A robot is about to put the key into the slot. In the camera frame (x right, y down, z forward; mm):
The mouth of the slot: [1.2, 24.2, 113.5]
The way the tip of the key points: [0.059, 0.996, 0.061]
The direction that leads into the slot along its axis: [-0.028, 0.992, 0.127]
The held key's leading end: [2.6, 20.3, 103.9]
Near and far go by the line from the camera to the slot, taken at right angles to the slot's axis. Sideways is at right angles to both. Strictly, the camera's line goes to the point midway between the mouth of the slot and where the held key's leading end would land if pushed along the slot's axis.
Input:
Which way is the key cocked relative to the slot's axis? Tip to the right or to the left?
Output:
Right

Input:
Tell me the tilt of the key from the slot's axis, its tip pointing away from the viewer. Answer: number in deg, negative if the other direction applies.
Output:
-4

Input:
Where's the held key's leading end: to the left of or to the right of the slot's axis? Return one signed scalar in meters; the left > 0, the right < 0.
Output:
-0.001

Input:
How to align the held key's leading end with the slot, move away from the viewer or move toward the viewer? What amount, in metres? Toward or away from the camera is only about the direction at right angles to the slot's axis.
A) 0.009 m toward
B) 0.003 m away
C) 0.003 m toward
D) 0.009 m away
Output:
D
